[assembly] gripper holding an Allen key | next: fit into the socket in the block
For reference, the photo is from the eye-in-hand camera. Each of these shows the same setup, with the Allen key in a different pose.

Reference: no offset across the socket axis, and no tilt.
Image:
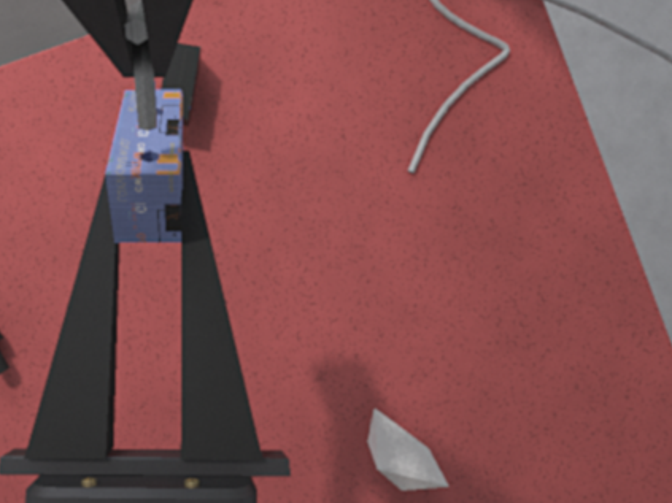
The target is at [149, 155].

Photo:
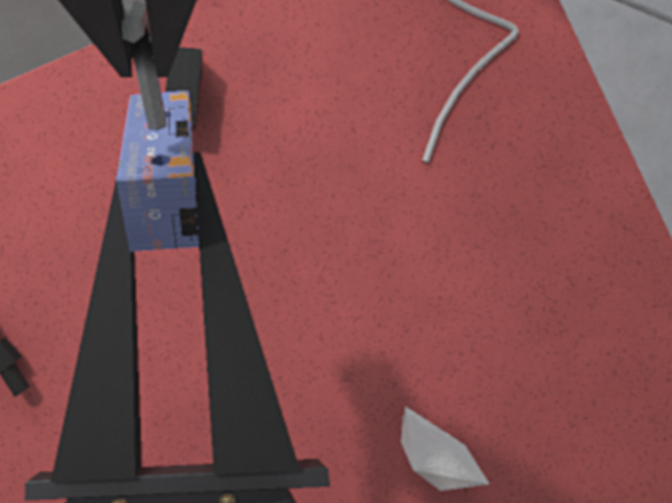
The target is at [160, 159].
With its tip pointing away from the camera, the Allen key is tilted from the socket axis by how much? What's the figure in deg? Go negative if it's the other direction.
-1
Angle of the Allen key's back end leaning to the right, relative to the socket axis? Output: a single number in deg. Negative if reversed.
-4
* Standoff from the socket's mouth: 10 mm

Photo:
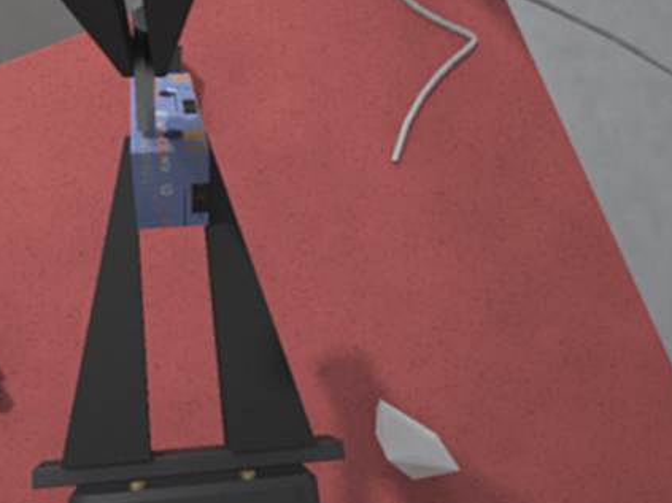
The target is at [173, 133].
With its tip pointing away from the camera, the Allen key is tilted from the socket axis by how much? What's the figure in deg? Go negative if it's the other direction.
-7
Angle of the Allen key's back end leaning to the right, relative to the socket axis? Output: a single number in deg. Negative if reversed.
2
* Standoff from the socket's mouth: 3 mm

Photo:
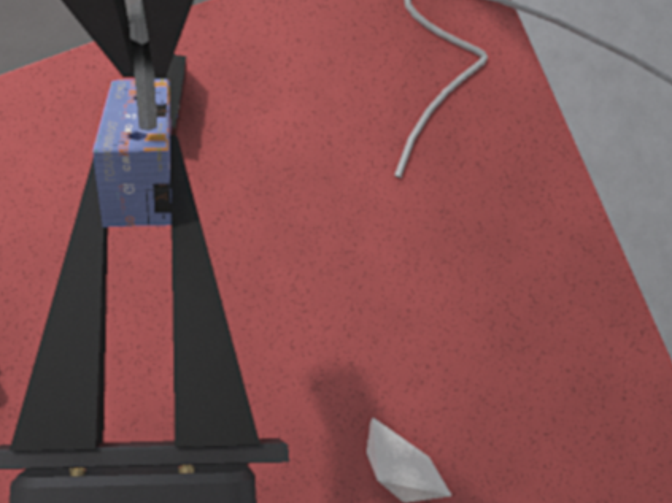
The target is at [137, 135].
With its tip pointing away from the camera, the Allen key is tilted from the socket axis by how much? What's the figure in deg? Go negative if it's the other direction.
3
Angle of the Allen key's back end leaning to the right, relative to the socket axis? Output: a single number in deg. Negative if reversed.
0
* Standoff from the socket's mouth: 5 mm

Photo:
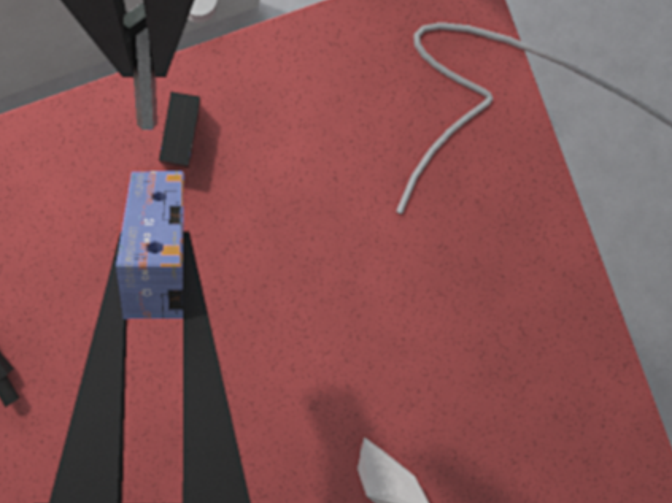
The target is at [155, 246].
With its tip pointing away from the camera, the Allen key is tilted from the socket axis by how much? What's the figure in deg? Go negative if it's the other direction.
2
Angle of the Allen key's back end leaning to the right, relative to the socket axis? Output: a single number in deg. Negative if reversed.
0
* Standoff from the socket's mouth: 55 mm

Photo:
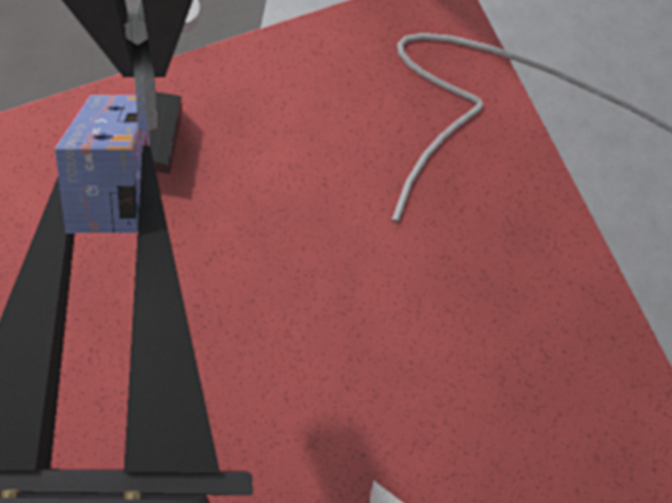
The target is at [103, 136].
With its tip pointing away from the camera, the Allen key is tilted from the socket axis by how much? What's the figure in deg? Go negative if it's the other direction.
11
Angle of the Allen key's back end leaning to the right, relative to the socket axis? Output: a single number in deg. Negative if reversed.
-2
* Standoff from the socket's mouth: 3 mm

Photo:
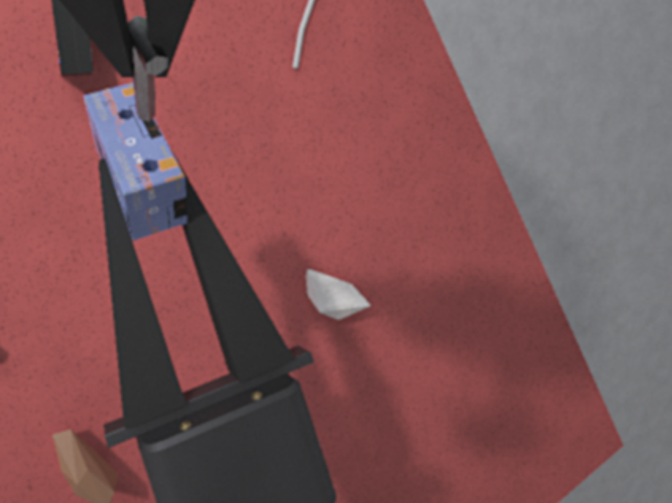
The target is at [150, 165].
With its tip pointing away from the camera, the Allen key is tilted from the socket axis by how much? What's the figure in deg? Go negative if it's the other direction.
11
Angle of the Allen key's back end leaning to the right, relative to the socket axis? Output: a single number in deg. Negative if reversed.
2
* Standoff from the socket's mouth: 30 mm

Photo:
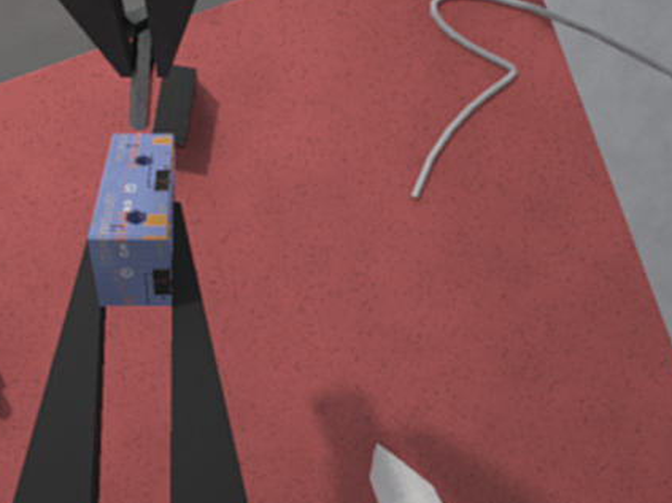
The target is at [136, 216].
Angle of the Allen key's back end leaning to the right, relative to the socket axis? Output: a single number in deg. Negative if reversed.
7
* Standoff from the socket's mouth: 21 mm
